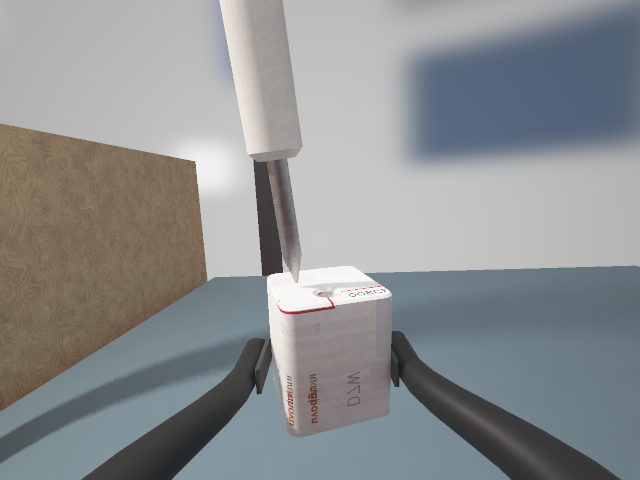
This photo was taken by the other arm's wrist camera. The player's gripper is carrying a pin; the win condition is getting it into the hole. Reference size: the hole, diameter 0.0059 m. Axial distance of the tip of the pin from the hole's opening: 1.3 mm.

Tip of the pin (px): (296, 282)
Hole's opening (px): (327, 292)
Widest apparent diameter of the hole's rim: 23 px
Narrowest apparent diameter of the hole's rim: 8 px
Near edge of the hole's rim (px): (328, 296)
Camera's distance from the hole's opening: 8.6 cm
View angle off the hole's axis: 69.9°
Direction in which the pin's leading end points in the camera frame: [0.13, 0.95, 0.27]
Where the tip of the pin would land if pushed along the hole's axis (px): (296, 287)
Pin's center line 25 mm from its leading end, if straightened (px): (292, 188)
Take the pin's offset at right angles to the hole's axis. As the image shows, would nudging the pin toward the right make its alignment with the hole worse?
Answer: No
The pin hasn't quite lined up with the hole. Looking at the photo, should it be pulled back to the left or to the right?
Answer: It should be pulled back to the right.
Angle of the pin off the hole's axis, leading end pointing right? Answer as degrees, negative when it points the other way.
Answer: +5.8
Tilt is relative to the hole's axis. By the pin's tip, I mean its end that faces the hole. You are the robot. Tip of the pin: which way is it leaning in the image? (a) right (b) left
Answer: a
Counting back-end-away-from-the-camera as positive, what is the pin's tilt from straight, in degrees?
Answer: -4.6 degrees
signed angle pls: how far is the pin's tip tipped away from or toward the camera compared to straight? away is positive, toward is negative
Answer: +4.6°
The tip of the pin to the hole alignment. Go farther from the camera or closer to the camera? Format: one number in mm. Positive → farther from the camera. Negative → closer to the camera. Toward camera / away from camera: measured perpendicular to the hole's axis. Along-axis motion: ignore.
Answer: -5
